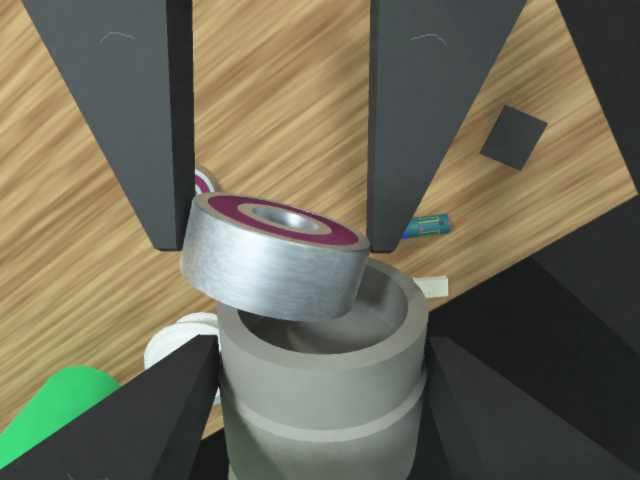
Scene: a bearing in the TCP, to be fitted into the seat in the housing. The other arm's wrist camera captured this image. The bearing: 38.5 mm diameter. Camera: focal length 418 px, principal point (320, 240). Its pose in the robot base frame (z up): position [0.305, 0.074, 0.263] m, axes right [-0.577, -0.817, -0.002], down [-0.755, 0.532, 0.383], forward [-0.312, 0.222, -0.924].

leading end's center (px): (269, 279)
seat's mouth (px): (322, 297)
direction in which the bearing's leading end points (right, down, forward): [-0.27, 0.94, 0.22]
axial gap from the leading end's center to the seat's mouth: 7 mm
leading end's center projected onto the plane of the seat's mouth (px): (270, 303)
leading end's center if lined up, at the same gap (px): (322, 273)

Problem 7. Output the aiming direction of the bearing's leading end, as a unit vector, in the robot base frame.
[-0.62, 0.77, 0.15]

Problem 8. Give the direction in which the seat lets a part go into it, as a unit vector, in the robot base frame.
[-0.81, 0.58, -0.05]

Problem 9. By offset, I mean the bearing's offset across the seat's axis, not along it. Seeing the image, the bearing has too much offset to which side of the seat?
The left

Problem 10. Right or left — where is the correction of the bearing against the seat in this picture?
Right

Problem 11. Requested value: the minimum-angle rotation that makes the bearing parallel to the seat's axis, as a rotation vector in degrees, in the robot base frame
[-8, -9, 15]

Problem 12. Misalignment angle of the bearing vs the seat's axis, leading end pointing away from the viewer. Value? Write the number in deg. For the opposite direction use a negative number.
-11.1

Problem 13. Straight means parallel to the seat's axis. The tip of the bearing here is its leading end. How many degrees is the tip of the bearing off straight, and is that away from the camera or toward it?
11.1°, toward the camera

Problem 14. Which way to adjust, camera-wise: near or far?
Far.

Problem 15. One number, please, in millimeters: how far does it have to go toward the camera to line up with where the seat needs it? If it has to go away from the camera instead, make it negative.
-2 mm

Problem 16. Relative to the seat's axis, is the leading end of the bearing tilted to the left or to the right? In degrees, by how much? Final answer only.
left, 16.0°

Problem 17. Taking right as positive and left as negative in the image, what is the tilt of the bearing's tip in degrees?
-16.0°
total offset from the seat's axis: 12 mm
